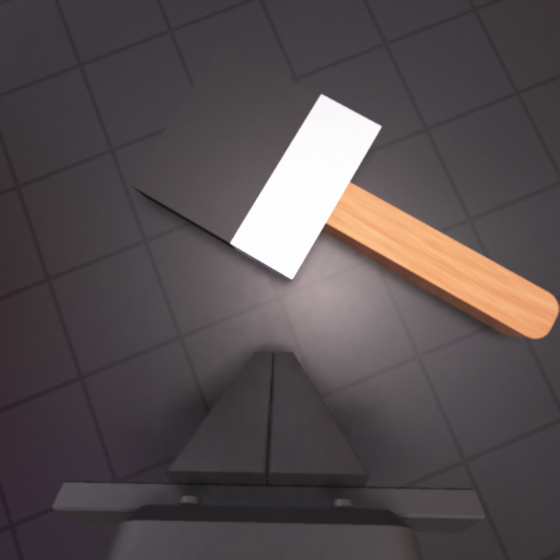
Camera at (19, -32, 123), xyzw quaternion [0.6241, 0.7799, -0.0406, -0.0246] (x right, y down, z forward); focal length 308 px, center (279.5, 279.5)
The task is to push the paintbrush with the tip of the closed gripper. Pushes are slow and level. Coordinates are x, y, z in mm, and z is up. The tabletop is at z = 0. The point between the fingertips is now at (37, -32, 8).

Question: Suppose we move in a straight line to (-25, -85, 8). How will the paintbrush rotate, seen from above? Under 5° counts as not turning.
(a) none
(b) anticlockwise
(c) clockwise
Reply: c

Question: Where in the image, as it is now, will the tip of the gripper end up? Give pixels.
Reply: (177, 169)

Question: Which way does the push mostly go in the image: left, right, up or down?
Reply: up

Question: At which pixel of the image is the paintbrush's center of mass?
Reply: (311, 194)
